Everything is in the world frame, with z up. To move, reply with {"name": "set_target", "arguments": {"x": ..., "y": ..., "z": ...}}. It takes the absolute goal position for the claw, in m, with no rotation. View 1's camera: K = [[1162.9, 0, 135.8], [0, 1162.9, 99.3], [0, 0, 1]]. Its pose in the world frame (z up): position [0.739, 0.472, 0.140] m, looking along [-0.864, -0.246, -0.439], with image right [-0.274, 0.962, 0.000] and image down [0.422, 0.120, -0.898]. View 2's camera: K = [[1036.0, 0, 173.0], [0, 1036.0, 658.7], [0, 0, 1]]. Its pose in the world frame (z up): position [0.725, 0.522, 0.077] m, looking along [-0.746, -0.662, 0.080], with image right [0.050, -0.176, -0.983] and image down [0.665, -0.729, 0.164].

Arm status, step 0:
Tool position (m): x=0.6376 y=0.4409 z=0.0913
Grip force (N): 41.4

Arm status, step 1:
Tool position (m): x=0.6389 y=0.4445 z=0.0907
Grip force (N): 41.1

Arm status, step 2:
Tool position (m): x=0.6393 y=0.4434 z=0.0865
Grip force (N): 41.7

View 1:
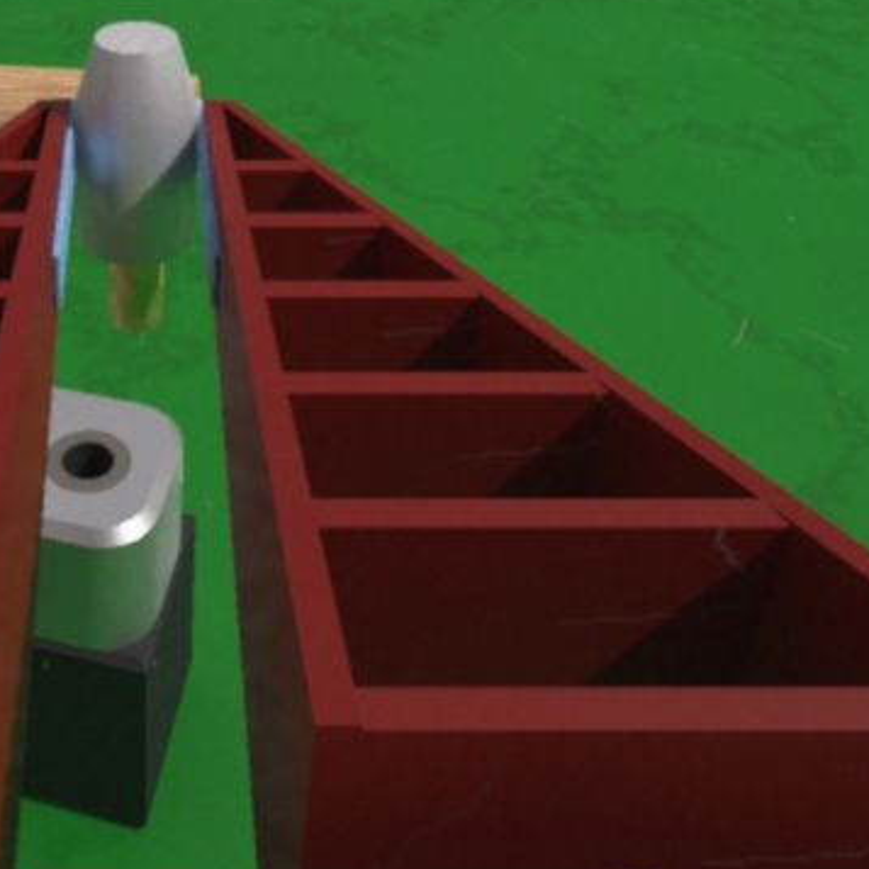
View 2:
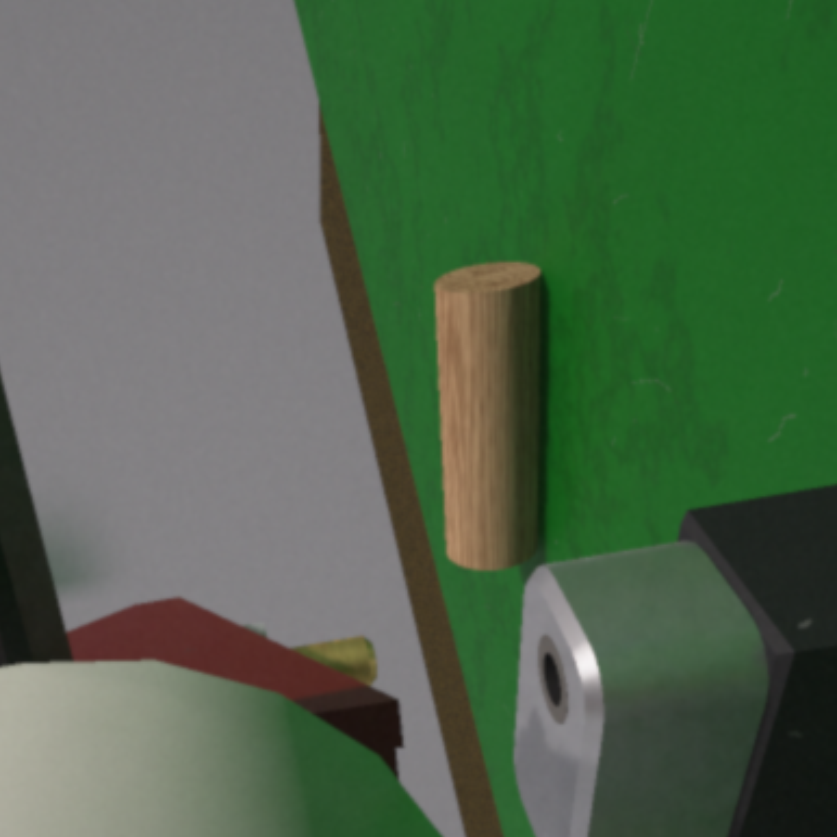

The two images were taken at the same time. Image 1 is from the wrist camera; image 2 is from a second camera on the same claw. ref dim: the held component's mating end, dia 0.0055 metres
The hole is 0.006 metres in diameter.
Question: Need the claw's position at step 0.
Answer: x=0.6376 y=0.4409 z=0.0913
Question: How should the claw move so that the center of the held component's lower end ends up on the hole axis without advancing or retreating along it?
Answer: {"name": "set_target", "arguments": {"x": 0.6417, "y": 0.4384, "z": 0.0865}}
